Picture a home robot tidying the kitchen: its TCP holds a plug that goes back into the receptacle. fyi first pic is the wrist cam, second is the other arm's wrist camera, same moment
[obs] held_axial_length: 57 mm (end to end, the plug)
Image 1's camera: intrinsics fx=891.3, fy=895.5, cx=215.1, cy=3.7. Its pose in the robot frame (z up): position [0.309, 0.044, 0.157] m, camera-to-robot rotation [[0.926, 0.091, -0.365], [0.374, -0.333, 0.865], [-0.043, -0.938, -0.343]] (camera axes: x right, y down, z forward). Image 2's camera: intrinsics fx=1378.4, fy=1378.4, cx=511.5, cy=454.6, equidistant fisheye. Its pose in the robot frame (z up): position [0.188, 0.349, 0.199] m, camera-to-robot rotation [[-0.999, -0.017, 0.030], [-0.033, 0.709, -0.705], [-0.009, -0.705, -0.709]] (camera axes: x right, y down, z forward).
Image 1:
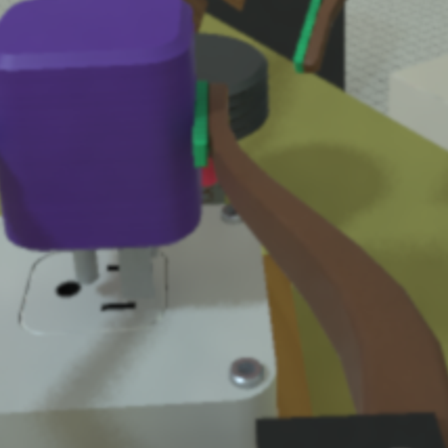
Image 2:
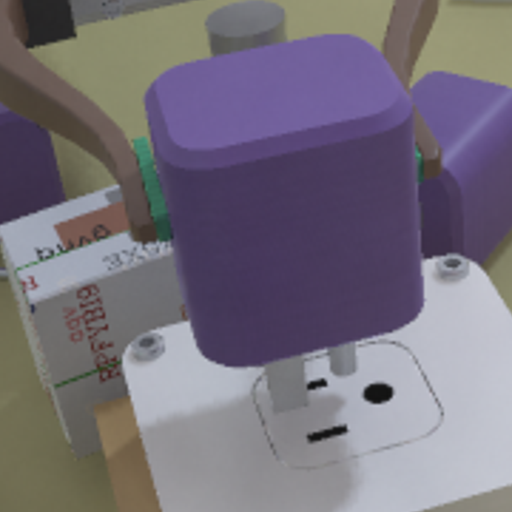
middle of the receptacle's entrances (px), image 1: x=96, y=287
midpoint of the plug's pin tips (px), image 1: x=116, y=277
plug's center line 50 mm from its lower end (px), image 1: x=92, y=53
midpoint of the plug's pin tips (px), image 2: x=311, y=377
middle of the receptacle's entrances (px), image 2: x=345, y=402
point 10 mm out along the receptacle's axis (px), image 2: x=340, y=358
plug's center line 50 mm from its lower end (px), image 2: x=277, y=125
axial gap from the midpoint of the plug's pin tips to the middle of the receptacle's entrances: 4.6 mm
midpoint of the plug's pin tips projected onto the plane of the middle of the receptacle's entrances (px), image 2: x=314, y=397
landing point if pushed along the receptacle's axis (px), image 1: x=118, y=296

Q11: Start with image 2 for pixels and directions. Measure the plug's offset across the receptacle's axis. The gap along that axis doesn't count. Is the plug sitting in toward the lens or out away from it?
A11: out

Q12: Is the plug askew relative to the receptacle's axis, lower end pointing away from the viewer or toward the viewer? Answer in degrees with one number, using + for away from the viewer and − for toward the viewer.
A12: -1

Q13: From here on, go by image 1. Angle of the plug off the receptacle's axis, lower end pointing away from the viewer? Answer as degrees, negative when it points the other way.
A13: 1
